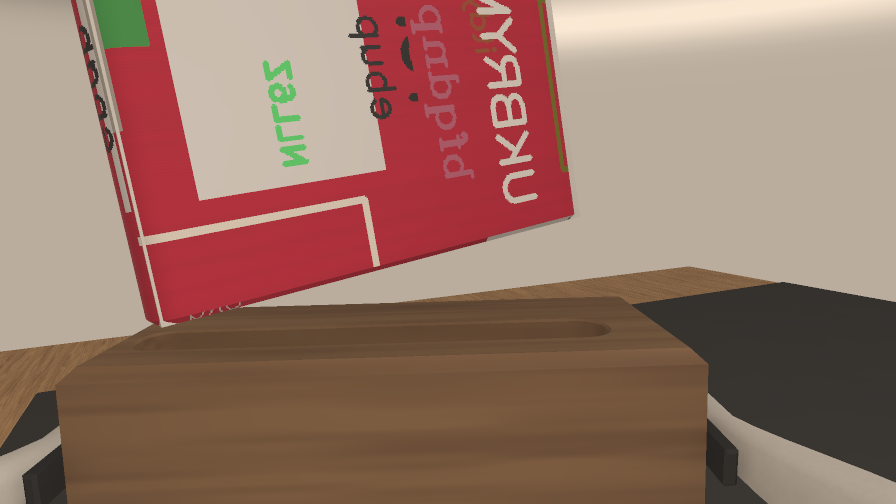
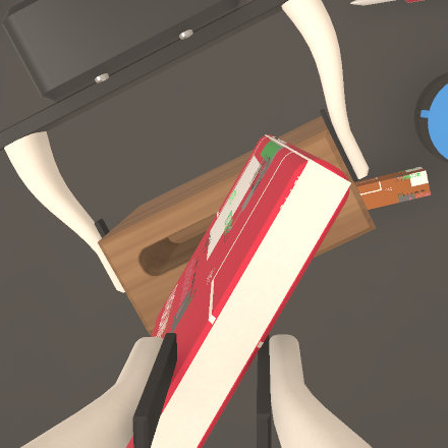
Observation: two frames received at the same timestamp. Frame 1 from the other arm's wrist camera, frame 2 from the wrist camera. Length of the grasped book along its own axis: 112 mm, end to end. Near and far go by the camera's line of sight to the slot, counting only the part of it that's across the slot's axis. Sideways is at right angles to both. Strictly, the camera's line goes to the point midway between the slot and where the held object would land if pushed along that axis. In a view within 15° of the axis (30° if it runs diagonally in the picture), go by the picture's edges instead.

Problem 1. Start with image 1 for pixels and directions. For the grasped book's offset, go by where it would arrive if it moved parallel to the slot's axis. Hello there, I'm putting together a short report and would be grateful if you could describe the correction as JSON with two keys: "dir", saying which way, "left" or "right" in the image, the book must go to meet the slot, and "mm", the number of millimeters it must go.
{"dir": "left", "mm": 4.6}
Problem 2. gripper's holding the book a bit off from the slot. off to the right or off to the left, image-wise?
to the right
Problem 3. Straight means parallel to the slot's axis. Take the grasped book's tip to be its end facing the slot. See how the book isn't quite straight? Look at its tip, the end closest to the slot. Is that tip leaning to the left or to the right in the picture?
Right
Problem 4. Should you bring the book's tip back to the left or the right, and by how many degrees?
The left, 8°
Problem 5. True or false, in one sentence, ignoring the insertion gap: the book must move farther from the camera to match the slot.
True, it must move farther from the camera.
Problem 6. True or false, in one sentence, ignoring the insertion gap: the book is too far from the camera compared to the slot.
False, it is not too far from the camera.
